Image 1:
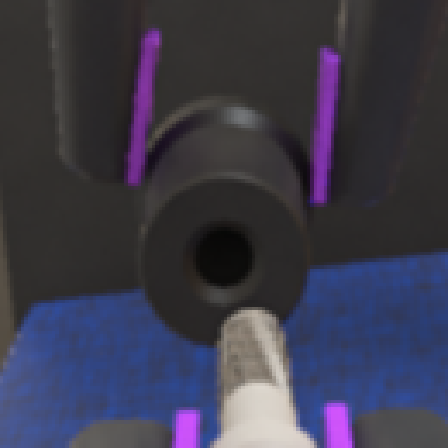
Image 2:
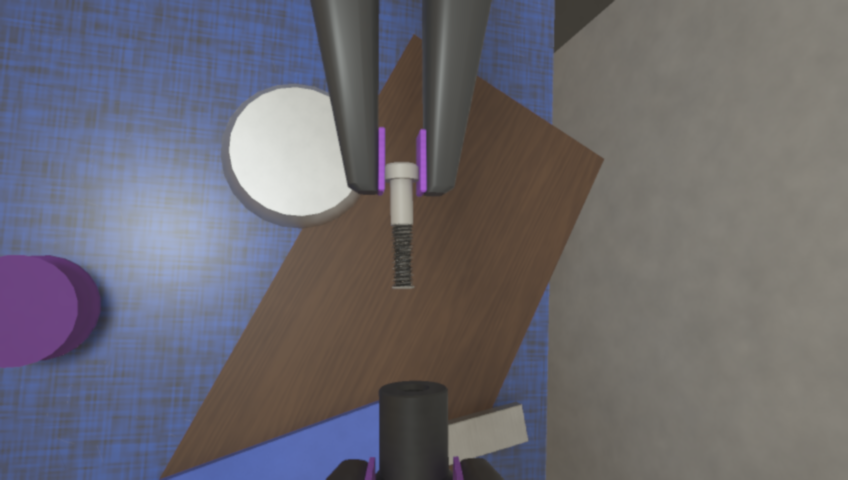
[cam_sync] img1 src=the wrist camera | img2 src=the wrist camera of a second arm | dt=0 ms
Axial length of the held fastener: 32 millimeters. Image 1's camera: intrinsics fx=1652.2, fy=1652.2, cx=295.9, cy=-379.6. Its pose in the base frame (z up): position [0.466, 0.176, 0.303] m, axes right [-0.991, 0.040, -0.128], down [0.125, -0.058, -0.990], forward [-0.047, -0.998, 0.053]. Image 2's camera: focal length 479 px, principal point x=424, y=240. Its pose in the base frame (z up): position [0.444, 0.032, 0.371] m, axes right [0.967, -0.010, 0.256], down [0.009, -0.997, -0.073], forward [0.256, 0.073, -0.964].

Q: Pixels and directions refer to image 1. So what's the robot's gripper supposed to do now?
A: Move the held fastener 2.5 mm to the left and 1.3 mm away from the viewer. Then guide it straight in.
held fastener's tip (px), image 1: x=252, y=343
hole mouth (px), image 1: x=224, y=261
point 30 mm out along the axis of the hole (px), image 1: x=223, y=380
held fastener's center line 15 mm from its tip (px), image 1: x=257, y=412
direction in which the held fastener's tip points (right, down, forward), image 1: [-0.05, 0.07, 1.00]
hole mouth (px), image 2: x=413, y=387
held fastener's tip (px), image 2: x=403, y=288
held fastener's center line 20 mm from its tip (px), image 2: x=401, y=211
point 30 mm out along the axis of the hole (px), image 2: x=412, y=271
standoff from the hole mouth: 25.6 mm
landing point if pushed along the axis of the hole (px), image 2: x=404, y=389
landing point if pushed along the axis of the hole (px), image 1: x=248, y=247
